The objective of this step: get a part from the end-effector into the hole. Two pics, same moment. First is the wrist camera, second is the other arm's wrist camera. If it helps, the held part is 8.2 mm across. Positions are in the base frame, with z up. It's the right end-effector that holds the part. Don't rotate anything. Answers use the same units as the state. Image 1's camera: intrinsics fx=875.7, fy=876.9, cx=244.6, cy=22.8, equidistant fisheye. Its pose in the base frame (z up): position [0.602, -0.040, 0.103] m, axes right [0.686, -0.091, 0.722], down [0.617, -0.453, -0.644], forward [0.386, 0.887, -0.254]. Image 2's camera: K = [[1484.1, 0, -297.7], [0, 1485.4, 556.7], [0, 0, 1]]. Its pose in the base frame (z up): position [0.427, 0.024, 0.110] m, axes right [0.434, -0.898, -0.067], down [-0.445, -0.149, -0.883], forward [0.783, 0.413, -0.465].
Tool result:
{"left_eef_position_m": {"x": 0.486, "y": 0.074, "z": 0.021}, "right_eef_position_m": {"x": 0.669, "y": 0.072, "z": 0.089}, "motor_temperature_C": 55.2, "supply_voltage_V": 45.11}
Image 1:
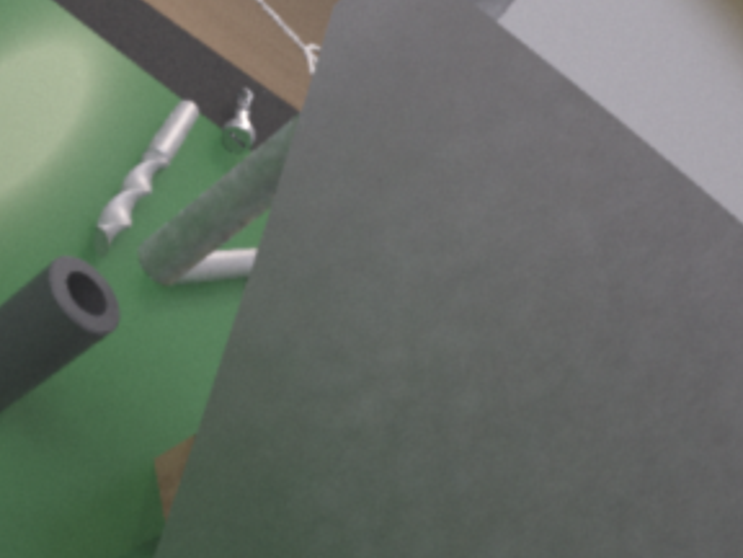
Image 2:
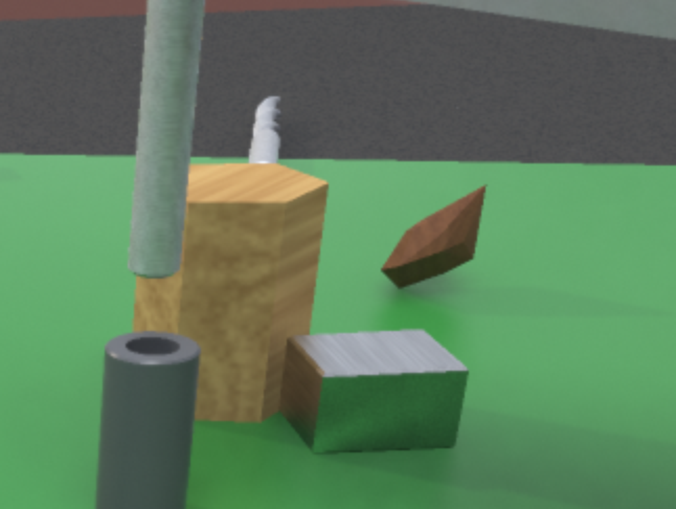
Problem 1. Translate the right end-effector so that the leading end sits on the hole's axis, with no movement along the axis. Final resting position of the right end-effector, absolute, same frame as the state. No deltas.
{"x": 0.664, "y": 0.070, "z": 0.089}
